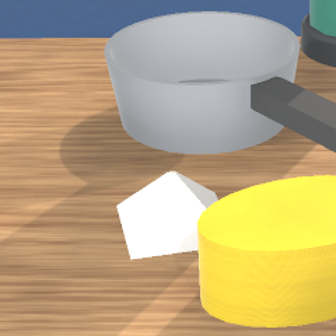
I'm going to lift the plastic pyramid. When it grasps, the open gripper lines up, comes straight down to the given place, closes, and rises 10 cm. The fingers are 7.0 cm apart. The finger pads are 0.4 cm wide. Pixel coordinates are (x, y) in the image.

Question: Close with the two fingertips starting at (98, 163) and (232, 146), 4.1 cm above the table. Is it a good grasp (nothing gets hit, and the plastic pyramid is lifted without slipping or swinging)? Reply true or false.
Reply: false
